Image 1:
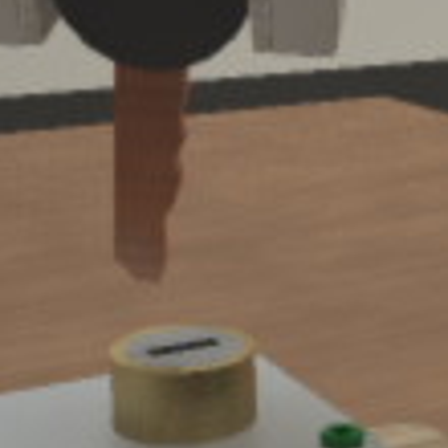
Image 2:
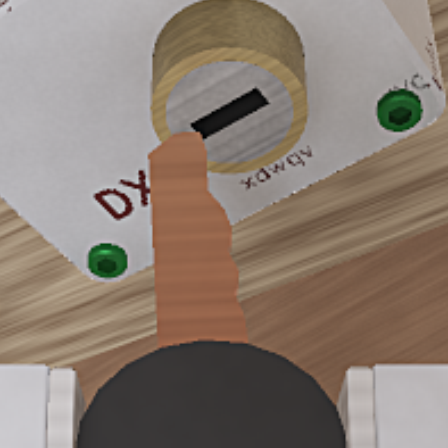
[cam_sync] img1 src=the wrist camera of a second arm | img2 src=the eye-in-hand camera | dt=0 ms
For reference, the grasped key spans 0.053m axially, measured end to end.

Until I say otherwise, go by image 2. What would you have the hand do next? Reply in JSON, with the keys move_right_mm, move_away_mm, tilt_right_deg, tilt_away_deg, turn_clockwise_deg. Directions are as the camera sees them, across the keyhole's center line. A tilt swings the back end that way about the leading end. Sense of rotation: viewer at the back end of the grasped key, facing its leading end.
{"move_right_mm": 4.7, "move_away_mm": 3.0, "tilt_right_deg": -4, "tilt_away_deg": -6, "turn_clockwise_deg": -35}
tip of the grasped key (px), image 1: (150, 278)
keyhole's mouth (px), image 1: (183, 347)
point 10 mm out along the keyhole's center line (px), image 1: (181, 273)
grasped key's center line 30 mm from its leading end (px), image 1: (152, 54)
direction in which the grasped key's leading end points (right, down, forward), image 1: [-0.10, 0.94, 0.34]
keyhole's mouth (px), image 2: (229, 113)
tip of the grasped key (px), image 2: (187, 139)
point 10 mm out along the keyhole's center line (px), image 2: (230, 171)
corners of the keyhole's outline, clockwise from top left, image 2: (189, 124), (256, 86), (269, 103), (203, 139)
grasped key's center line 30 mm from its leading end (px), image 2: (204, 364)
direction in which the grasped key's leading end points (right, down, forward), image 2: [-0.07, -0.83, 0.55]
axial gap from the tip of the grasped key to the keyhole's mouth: 8 mm
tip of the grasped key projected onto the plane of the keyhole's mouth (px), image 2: (188, 92)
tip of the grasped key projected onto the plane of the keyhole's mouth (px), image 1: (152, 338)
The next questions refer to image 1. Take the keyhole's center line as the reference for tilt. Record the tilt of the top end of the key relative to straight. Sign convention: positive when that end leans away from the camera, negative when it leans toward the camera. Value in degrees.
-7°
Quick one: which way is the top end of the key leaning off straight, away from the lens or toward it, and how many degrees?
Toward the lens, 7°
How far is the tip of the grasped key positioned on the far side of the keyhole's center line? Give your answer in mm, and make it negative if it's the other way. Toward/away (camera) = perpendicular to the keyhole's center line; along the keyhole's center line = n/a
4
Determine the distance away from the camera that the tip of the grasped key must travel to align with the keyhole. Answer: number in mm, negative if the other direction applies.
-4
